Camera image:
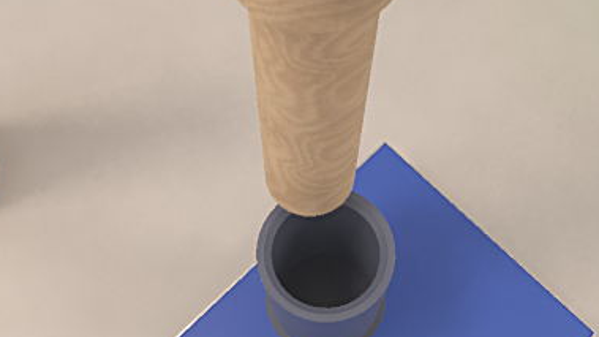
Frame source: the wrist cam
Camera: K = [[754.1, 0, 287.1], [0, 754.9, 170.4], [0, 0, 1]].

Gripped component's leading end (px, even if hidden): (309, 178)
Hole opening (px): (325, 251)
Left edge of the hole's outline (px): (270, 253)
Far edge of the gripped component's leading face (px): (308, 146)
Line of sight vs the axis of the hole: 13.6°
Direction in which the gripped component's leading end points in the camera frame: [0.02, 0.42, 0.91]

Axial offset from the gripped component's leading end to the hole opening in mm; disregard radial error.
Can't tell exactly when looking along the axis: probably 0 to 14 mm. A side view would settle it.
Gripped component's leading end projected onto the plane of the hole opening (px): (309, 179)
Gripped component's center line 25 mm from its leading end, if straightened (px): (307, 137)

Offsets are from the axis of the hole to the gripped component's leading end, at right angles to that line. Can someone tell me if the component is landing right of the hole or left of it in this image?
It's landing left of it.

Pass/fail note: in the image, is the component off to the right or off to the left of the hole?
Off to the left

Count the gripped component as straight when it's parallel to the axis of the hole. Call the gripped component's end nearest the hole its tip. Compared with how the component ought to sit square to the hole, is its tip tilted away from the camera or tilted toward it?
Toward it

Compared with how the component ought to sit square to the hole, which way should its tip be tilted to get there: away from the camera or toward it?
Away from the camera

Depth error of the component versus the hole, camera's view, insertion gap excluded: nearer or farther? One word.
farther

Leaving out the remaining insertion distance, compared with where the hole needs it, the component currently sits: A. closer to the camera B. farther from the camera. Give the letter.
B
